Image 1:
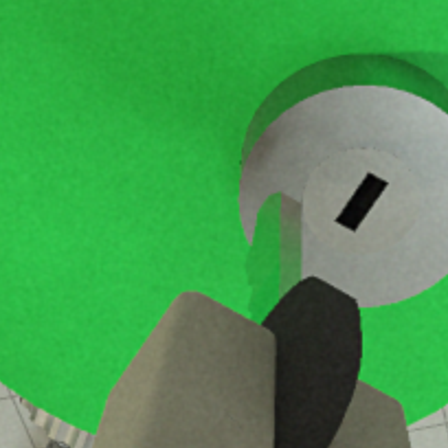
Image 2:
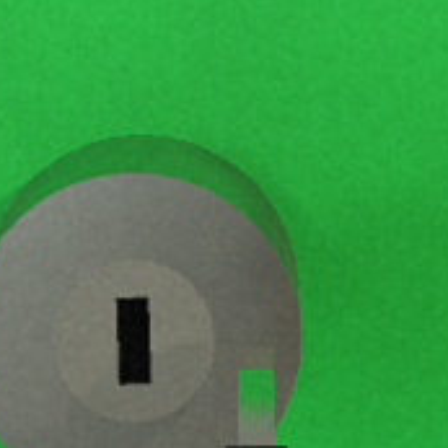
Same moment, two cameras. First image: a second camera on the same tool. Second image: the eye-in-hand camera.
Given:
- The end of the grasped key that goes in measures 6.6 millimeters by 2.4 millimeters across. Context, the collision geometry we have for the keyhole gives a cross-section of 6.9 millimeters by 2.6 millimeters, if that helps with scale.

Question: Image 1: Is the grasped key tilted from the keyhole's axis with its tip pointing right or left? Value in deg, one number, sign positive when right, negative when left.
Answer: 0

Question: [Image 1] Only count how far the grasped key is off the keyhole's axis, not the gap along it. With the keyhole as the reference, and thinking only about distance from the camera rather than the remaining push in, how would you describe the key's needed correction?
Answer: Further from the camera

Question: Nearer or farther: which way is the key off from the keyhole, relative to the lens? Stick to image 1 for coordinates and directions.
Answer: Nearer

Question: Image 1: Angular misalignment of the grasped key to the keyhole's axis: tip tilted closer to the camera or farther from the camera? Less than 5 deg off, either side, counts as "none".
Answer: none

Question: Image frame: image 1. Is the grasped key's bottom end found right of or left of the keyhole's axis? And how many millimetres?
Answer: 9.2 mm left
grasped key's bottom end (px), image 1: (273, 208)
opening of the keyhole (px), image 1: (361, 202)
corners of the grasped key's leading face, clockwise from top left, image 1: (268, 195), (288, 207), (277, 222), (257, 210)
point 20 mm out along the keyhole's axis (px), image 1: (369, 298)
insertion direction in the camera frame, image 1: [0.00, -0.59, 0.81]
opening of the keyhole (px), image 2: (133, 340)
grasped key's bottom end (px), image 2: (256, 361)
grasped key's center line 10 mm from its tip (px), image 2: (256, 433)
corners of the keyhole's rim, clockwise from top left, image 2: (115, 297), (149, 296), (151, 383), (118, 385)
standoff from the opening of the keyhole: 8.0 mm
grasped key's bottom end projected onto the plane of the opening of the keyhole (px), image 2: (256, 311)
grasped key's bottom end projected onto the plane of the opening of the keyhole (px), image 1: (274, 173)
